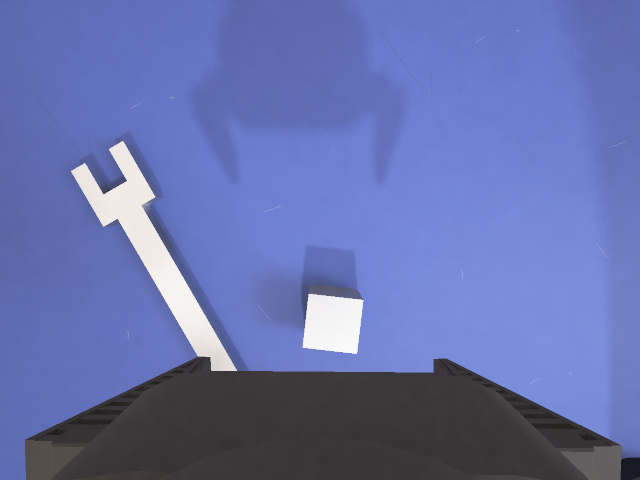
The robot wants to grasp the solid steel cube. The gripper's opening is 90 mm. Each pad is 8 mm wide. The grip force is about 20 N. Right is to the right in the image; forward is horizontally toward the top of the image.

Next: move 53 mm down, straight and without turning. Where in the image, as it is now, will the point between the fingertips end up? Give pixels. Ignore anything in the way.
(322, 327)

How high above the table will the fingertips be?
54 mm

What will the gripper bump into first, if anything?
Nothing
